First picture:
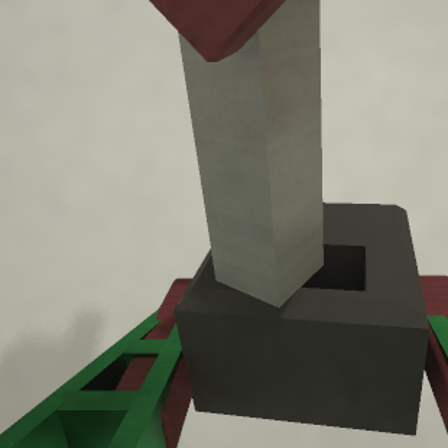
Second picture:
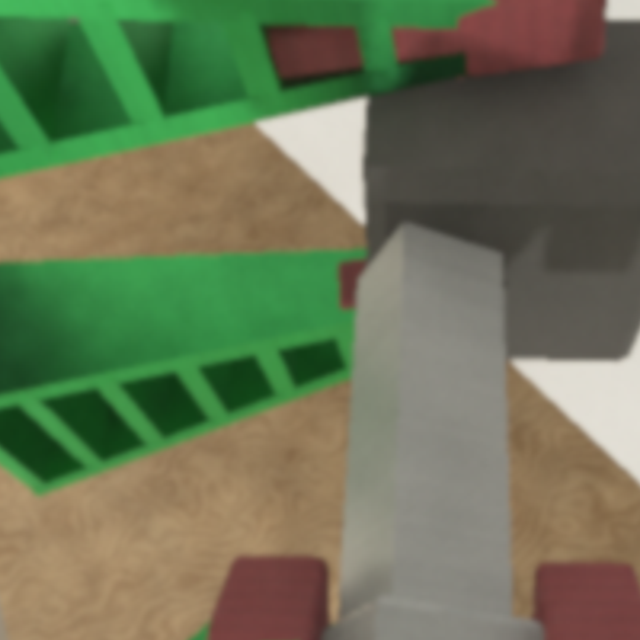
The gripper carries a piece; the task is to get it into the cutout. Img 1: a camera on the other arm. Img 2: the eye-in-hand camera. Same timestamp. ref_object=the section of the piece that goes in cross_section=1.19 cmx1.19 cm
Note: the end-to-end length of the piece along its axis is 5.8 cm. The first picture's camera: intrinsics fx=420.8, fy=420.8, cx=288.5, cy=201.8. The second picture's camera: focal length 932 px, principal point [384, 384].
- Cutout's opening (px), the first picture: [327, 264]
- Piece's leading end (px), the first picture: [270, 272]
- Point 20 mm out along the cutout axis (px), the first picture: [325, 144]
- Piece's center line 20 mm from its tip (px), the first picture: [260, 149]
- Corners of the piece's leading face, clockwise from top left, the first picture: [215, 280], [264, 244], [323, 264], [278, 307]
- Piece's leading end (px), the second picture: [428, 267]
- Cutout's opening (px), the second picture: [451, 308]
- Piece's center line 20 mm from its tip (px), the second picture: [425, 428]
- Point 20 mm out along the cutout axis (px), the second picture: [450, 461]
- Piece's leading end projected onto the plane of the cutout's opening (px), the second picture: [428, 266]
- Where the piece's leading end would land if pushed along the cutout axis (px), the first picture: [270, 273]

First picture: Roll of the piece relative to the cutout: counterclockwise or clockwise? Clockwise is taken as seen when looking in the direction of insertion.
Clockwise

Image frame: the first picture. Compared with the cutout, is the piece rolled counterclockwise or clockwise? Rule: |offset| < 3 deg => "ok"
Clockwise

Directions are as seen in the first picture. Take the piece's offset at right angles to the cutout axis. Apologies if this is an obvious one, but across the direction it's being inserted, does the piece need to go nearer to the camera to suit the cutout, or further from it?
further

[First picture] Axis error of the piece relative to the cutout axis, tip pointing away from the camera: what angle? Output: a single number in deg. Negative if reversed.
0

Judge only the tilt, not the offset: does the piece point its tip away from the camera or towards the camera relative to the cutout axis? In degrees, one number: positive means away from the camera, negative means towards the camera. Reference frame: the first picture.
0

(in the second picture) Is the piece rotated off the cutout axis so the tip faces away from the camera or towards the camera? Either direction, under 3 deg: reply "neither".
neither
